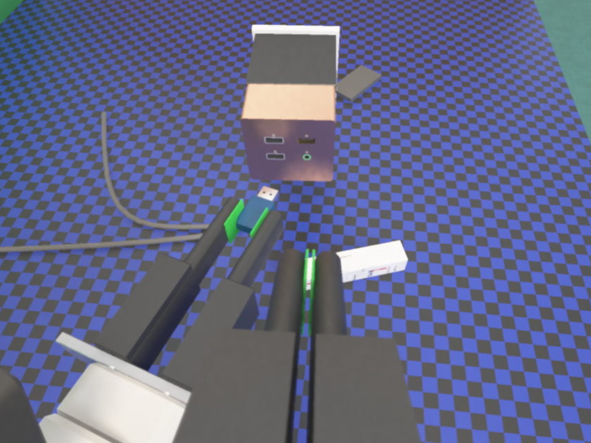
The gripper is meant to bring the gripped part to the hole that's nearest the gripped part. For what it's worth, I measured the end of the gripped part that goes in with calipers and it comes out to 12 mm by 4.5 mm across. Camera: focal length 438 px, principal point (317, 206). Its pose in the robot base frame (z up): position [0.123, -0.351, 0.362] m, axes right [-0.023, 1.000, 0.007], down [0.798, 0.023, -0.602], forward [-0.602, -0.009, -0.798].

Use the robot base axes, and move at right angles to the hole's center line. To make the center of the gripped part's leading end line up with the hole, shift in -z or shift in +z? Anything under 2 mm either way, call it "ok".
+z
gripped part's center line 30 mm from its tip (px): (251, 220)
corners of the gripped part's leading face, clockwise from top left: (263, 185), (278, 190), (278, 194), (264, 189)
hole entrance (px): (275, 156)
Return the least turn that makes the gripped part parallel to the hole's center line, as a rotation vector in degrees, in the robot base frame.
[0, 2, 21]
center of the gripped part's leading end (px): (271, 190)
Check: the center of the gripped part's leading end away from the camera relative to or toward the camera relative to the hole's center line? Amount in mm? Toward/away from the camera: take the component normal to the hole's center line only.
away, 4 mm
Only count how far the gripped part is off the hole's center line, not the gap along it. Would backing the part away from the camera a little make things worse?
Yes
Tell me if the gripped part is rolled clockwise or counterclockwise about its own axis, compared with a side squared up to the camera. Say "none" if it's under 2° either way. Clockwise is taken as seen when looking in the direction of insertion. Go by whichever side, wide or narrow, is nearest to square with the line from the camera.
counterclockwise
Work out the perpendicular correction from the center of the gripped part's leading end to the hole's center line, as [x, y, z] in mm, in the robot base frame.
[0.0, 1.1, 3.9]
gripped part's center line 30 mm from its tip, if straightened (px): (267, 223)
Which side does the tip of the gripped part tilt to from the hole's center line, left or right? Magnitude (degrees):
right, 21.4°
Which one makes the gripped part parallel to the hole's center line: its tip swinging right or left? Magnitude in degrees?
left, 21.4°
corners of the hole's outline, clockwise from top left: (267, 153), (283, 154), (284, 158), (267, 158)
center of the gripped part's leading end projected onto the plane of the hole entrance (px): (274, 159)
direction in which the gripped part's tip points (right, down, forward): [0.38, -0.72, 0.58]
